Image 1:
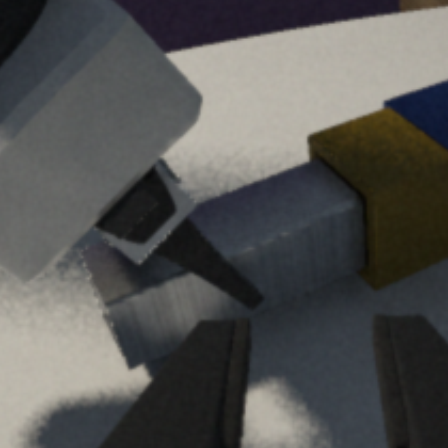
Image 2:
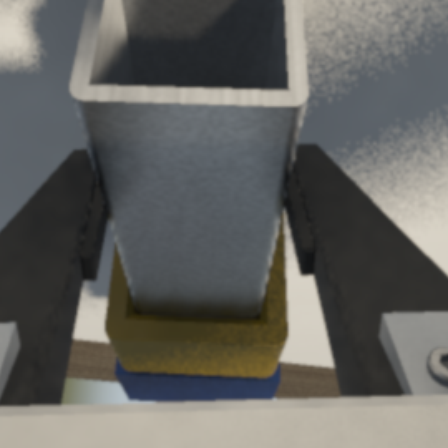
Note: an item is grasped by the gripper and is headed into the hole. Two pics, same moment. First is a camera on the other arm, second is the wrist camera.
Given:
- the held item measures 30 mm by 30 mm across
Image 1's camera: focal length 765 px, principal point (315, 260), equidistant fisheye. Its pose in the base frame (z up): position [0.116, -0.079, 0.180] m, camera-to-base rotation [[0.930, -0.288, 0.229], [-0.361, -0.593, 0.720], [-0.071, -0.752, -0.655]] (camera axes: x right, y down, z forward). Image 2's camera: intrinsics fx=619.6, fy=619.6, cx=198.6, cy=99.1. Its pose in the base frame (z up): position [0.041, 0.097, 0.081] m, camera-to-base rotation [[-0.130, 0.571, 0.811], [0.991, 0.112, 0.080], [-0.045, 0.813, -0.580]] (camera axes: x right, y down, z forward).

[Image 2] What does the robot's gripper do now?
It's lined up and straight, so slide it straight in.
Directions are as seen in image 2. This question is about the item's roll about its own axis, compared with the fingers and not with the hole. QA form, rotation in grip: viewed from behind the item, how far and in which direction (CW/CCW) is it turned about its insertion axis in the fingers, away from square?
4° CW
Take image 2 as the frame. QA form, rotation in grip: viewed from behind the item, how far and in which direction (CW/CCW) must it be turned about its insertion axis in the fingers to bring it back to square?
4° CCW
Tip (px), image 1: (340, 212)
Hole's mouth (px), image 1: (341, 212)
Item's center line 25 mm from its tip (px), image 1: (274, 239)
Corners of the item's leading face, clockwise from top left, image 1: (315, 156), (361, 199), (365, 270), (321, 224)
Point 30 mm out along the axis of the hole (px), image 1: (262, 244)
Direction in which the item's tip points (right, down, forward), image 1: [0.87, -0.37, 0.33]
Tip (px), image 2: (199, 253)
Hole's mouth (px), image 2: (199, 253)
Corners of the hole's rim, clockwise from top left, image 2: (144, 196), (259, 200), (261, 318), (132, 312)
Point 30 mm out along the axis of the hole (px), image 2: (197, 199)
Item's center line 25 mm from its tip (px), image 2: (198, 208)
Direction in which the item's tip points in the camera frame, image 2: [0.01, 0.59, 0.81]
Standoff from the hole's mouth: 0.05 cm
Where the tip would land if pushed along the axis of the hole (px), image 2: (200, 253)
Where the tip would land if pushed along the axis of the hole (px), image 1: (341, 212)
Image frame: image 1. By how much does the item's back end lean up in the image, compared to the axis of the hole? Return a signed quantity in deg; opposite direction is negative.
0
